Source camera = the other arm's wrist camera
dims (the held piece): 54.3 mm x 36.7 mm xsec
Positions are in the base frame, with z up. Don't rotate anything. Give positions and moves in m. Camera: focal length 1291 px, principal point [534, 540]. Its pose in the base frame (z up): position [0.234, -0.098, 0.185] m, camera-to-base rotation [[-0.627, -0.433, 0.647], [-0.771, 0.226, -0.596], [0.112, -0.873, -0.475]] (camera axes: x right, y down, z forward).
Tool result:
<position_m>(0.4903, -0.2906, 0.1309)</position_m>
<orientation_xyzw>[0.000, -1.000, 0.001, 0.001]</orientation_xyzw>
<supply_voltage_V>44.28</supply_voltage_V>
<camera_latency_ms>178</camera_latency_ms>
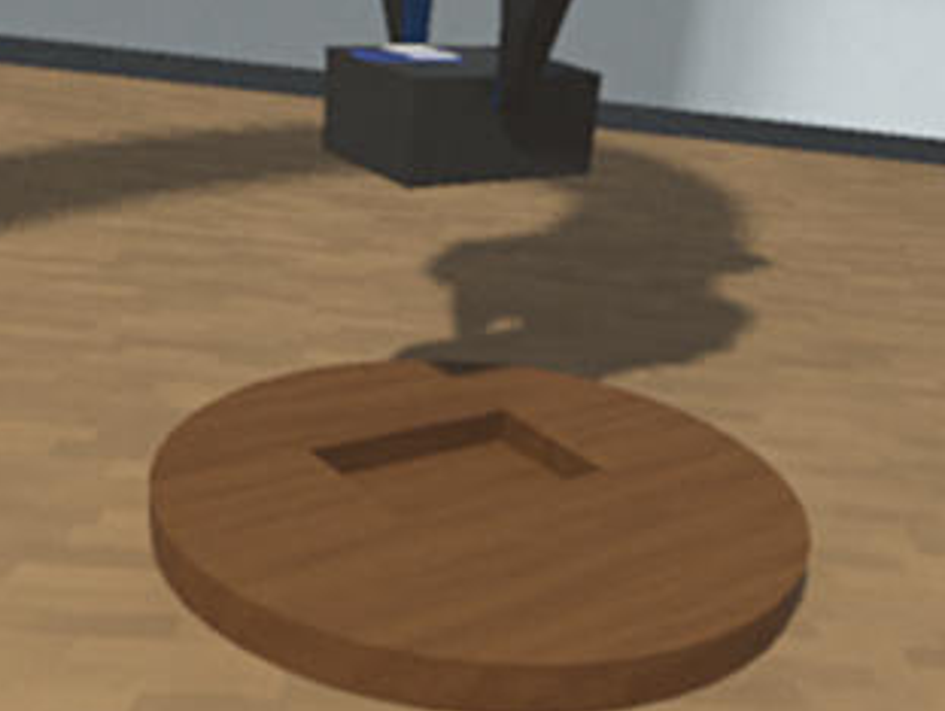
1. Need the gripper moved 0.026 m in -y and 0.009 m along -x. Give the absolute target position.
(0.4813, -0.3166, 0.1309)
